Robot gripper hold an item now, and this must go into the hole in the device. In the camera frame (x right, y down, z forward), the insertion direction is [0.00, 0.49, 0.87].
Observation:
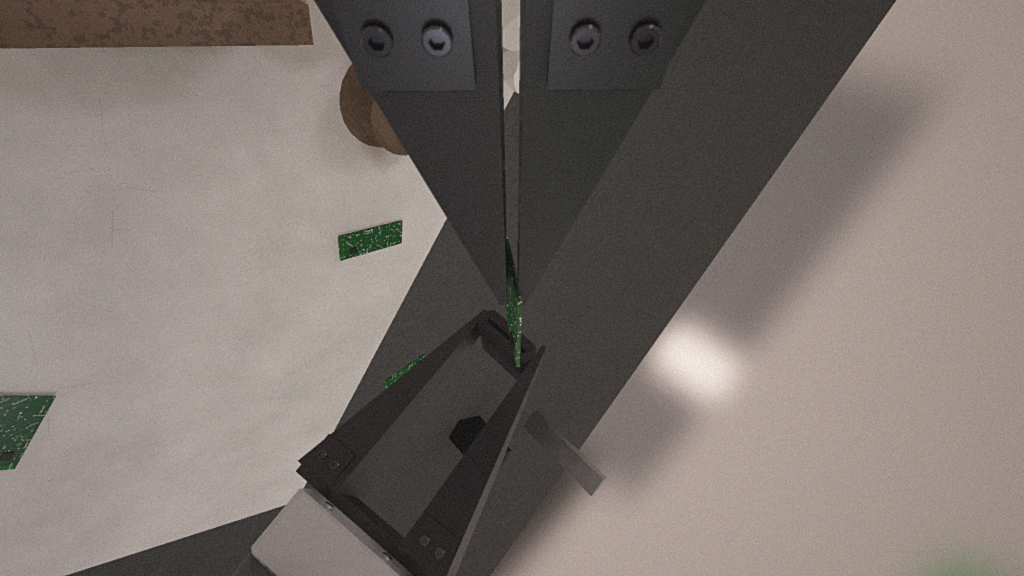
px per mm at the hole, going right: 1.8
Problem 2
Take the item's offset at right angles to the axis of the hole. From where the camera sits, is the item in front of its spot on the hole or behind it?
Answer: in front
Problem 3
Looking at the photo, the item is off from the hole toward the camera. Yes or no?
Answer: Yes
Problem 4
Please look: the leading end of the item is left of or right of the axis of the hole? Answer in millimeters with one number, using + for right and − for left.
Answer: 3.3
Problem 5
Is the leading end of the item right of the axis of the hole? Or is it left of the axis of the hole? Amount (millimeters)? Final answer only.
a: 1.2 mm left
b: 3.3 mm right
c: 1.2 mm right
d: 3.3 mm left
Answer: b
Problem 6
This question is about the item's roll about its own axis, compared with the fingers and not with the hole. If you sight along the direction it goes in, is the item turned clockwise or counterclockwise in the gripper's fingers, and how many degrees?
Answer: Counterclockwise, 9.9 degrees
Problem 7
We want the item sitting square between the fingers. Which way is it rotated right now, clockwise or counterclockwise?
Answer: Right now it's rotated counterclockwise, by 9.9°.
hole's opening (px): [506, 335]
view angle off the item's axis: 22.4°
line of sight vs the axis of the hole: 23.1°
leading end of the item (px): [512, 340]
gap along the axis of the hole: 24.3 mm
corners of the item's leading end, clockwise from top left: [506, 316], [509, 315], [519, 366], [516, 367]
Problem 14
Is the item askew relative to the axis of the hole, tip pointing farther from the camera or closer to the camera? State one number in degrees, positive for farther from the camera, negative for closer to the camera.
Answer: 0.0
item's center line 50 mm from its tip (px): [512, 290]
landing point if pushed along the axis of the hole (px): [512, 358]
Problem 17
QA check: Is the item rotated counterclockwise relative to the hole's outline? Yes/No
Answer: No
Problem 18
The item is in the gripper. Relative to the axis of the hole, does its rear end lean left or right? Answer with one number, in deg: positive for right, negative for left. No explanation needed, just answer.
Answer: 0.0
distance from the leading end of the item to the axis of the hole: 13.8 mm
